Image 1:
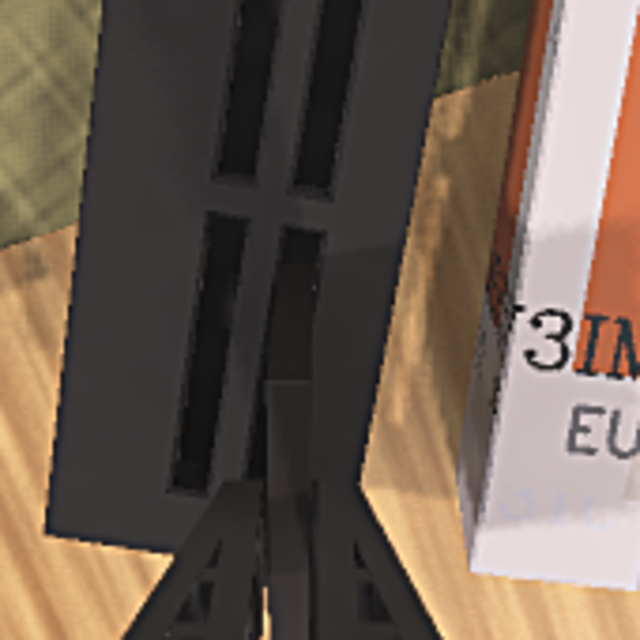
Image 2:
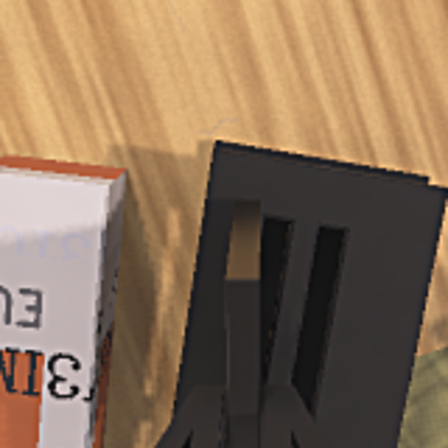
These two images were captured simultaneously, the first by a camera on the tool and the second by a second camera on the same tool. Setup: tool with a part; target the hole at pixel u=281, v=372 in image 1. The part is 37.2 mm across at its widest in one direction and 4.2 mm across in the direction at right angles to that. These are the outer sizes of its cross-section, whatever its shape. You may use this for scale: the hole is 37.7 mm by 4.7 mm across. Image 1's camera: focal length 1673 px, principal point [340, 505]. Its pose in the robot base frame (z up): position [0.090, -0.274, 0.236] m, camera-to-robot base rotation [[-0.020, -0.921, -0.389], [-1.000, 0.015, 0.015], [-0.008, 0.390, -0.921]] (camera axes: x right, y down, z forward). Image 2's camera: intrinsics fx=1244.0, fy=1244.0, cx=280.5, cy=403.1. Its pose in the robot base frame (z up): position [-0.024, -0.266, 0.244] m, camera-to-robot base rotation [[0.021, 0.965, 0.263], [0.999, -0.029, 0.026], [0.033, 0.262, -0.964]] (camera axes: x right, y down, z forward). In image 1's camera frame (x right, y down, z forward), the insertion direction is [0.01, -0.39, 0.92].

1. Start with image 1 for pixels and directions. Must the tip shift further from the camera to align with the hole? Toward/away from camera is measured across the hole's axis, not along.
No

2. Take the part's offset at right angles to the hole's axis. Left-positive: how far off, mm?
-2.4 mm

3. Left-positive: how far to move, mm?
2.4 mm

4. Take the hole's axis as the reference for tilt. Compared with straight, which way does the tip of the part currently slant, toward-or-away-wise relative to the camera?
Away from the camera

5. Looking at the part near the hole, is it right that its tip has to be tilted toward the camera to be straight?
Yes

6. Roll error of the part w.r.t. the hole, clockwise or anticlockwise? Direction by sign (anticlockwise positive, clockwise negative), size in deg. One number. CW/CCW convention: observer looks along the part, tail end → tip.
9

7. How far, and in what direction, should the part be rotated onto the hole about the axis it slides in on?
9 degrees clockwise

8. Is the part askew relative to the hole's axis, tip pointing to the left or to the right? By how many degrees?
1 degree left

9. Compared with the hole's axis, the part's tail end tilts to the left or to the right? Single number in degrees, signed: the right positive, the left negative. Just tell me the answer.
1

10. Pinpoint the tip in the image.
[296, 405]

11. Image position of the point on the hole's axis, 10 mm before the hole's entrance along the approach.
[278, 397]

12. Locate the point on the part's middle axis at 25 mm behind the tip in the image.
[293, 464]

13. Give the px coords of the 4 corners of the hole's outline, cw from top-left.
[286, 229], [322, 235], [276, 505], [242, 500]

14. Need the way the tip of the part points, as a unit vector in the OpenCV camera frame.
[-0.01, -0.33, 0.95]

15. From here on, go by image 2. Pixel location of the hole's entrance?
[259, 325]

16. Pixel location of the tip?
[248, 306]

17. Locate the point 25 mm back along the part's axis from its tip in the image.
[246, 347]

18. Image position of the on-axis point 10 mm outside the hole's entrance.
[260, 337]

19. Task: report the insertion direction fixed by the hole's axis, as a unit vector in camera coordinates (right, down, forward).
[-0.03, -0.26, 0.96]

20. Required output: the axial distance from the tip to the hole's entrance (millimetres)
2.3

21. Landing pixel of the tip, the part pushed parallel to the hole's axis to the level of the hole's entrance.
[248, 304]

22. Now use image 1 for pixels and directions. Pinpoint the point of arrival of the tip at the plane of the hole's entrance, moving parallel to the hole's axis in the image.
[297, 399]

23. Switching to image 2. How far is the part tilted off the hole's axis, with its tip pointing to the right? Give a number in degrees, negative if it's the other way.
1

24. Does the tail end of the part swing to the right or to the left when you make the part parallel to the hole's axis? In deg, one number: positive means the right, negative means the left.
1

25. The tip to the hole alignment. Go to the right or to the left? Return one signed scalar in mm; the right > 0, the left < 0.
2.0

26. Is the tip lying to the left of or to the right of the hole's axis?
Left
